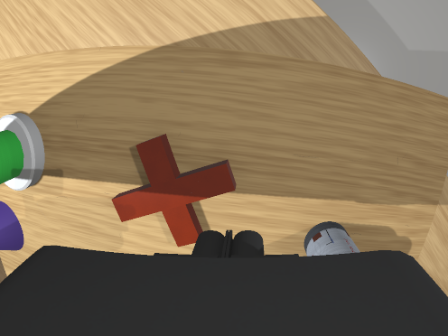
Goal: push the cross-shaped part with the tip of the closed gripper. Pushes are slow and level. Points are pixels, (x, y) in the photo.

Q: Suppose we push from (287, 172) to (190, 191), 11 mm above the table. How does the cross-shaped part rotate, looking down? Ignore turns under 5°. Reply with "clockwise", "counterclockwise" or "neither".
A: neither
